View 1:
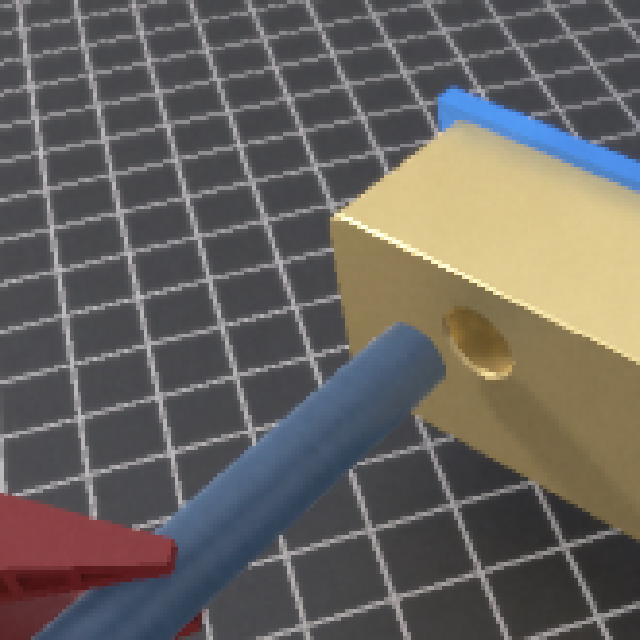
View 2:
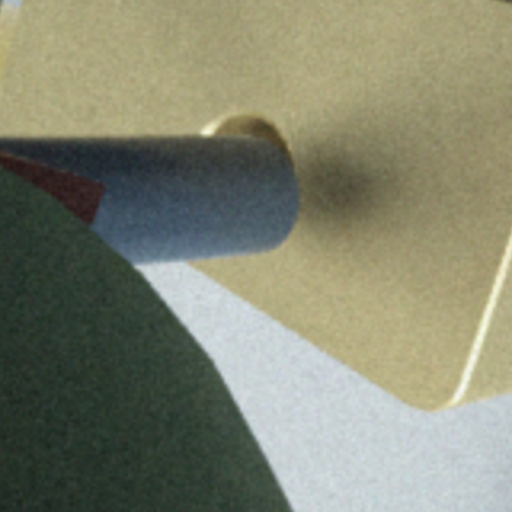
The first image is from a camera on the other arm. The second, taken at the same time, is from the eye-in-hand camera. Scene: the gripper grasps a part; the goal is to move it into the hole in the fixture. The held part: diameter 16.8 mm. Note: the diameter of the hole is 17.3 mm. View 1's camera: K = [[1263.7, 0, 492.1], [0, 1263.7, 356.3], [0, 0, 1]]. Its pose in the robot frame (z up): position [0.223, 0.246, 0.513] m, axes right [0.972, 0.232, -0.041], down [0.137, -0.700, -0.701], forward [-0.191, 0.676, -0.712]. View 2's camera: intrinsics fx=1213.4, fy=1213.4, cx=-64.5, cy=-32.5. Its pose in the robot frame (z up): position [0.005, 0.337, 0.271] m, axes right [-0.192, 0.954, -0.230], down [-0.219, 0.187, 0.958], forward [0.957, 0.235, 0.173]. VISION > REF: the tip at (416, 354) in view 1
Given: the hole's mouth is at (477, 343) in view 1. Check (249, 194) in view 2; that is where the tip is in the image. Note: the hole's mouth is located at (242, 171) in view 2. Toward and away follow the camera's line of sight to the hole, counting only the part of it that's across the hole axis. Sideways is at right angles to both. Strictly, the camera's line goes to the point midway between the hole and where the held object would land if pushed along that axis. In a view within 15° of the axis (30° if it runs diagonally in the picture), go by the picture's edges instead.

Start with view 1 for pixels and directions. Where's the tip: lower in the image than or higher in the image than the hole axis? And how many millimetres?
7.2 mm higher

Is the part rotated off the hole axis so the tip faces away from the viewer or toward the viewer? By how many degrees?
0 degrees

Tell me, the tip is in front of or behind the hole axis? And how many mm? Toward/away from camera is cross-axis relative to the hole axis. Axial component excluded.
5.8 mm behind
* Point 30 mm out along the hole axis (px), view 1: (386, 429)
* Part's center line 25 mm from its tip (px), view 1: (337, 425)
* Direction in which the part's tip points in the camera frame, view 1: [0.61, -0.58, 0.54]
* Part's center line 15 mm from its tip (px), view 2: (178, 197)
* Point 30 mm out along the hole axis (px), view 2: (103, 175)
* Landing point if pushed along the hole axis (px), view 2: (291, 192)
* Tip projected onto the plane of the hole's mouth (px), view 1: (444, 328)

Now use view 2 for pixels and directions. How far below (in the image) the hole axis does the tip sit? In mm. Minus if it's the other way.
3.3
